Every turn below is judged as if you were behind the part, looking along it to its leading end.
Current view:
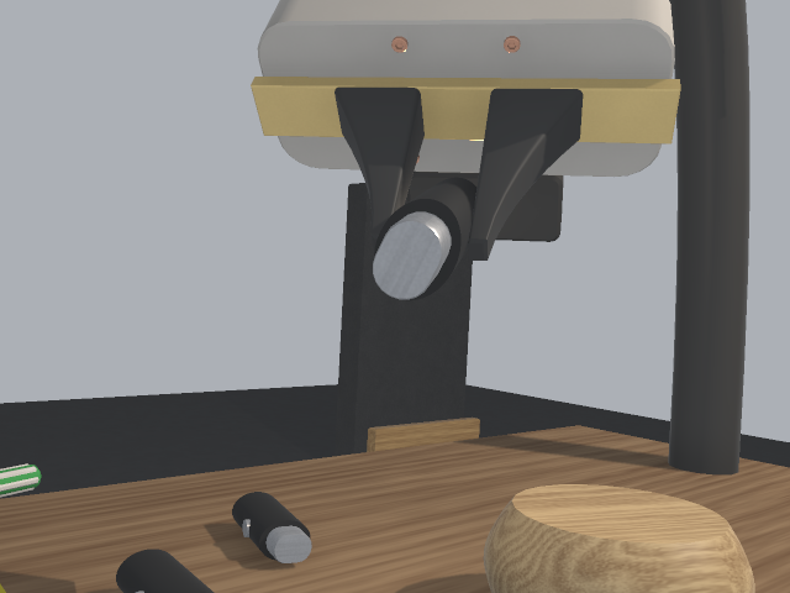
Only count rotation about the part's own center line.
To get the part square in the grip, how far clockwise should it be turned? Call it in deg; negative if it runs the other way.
+26
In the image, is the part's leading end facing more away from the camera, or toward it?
toward
